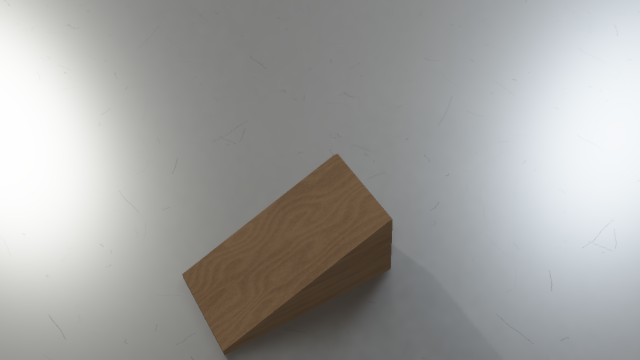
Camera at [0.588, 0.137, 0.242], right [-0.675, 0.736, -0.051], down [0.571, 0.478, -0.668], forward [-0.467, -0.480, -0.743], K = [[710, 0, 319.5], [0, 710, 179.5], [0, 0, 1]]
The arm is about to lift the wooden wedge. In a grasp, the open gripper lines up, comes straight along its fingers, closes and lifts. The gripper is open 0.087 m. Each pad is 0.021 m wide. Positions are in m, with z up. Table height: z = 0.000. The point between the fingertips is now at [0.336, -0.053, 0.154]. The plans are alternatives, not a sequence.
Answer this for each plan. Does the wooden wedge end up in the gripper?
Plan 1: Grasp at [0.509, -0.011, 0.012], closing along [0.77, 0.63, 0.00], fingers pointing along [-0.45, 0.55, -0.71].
No.
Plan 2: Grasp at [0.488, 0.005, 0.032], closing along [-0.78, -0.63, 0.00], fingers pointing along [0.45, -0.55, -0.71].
No.
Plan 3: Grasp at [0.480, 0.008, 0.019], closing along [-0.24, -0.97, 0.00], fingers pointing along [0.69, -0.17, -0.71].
Yes.
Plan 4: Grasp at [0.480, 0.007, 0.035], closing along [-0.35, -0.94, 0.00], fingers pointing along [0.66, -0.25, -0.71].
No.
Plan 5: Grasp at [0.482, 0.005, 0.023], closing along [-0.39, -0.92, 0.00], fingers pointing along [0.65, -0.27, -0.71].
Yes.
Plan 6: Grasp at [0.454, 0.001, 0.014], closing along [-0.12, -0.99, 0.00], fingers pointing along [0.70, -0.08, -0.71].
Yes.
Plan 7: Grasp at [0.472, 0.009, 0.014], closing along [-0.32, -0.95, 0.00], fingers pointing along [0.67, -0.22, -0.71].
Yes.
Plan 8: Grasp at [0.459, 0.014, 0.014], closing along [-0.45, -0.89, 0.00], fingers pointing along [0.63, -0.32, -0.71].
Yes.
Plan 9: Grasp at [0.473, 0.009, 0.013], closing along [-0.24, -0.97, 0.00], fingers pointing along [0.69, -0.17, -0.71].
Yes.
